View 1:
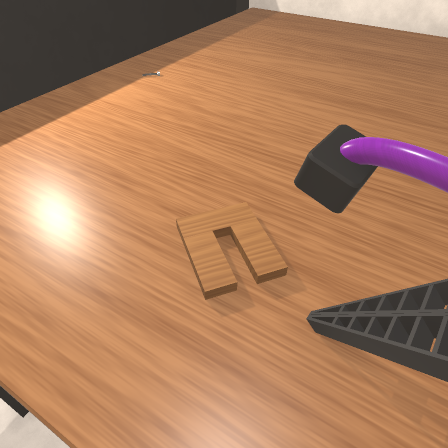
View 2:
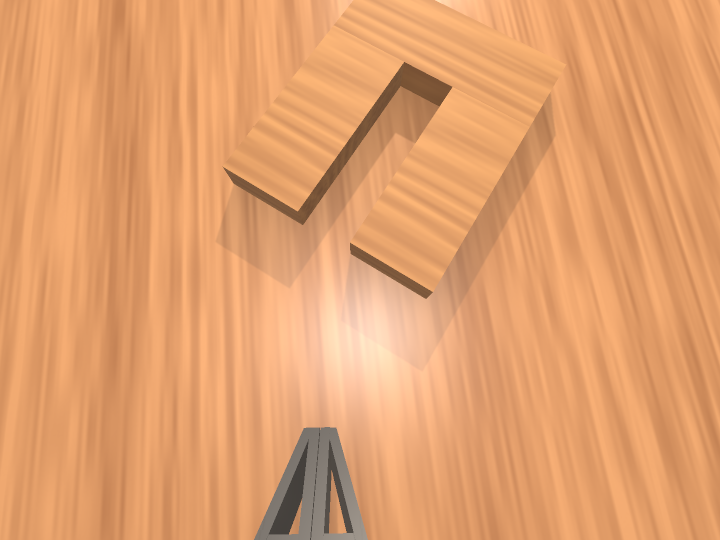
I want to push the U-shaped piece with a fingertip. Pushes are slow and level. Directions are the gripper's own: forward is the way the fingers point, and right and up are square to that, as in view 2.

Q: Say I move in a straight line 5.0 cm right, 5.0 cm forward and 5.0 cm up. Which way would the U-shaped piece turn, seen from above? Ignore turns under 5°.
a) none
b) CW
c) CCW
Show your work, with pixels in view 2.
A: The push goes from (321, 443) to (478, 204).
In view 2, it goes mostly up.
The center of mass is at (403, 118).
The push's line passes right of the center of mass.
Pushing up, right of the center of mass, turns it counterclockwise.
Answer: c
